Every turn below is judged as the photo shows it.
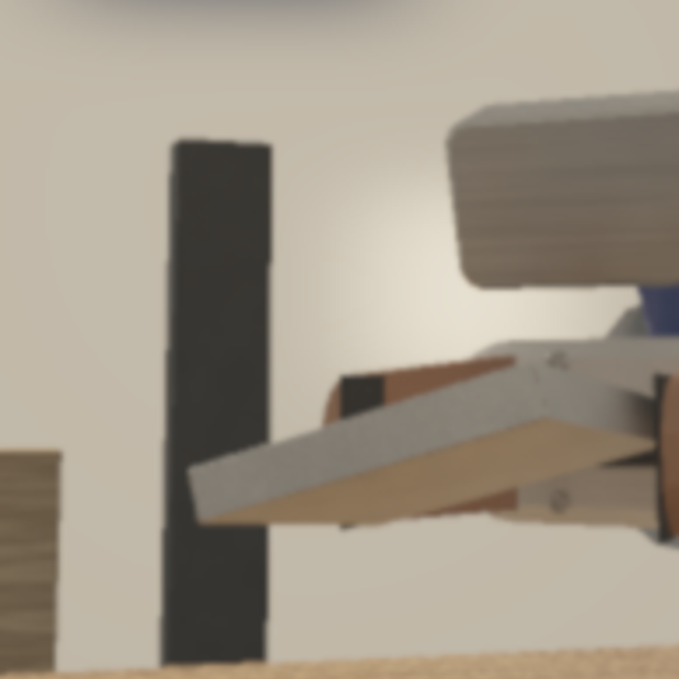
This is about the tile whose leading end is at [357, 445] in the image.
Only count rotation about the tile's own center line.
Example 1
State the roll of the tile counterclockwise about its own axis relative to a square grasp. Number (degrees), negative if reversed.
16
